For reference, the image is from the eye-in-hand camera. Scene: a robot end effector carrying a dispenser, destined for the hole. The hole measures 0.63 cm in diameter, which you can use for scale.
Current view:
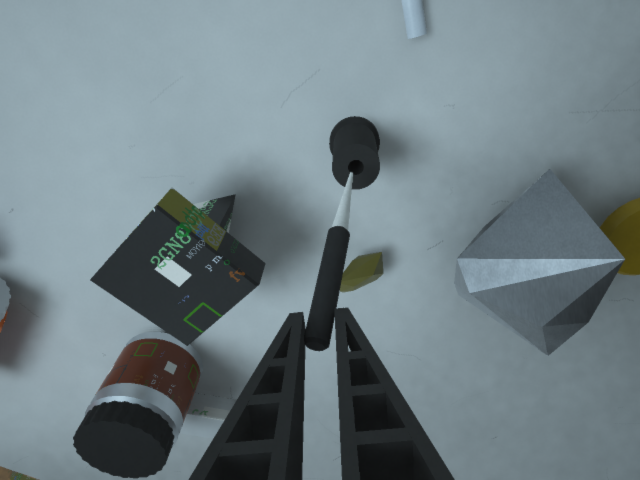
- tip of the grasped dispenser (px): (351, 173)
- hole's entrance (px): (355, 167)
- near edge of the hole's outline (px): (355, 159)
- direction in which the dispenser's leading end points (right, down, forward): [0.18, -0.77, 0.61]
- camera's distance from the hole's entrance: 17.6 cm
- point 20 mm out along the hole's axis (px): (357, 187)
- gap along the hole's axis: 9 mm
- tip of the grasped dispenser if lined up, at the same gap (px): (356, 175)
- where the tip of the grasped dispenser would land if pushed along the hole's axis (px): (351, 165)

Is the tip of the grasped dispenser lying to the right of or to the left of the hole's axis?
left

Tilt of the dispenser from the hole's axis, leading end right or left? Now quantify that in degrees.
right, 9.7°

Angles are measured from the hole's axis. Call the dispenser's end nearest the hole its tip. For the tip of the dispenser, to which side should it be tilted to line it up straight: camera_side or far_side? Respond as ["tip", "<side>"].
["tip", "far_side"]

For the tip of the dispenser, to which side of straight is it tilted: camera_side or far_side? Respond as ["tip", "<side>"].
["tip", "camera_side"]
